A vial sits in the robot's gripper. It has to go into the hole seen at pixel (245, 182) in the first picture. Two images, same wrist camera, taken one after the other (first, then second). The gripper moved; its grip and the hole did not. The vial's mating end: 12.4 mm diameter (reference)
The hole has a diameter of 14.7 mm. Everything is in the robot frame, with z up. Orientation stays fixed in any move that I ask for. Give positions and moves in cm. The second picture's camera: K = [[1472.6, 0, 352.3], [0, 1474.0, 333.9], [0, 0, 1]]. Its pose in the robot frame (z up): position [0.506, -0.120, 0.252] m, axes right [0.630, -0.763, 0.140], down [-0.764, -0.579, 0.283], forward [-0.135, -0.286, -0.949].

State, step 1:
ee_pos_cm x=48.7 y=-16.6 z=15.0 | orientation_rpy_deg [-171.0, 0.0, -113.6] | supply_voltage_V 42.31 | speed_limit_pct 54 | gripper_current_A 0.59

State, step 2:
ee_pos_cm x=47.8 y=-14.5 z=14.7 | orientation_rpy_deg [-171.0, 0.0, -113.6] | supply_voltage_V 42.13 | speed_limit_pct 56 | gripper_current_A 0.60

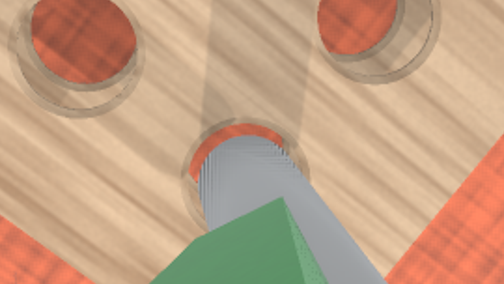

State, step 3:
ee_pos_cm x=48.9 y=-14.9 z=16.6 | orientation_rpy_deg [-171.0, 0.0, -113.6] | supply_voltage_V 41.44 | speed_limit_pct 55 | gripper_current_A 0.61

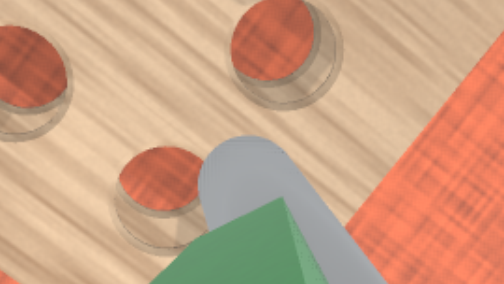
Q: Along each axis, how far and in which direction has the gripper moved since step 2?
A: x=1.1 y=-0.4 z=1.9
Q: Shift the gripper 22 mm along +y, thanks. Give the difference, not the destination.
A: x=0.0 y=2.2 z=0.0
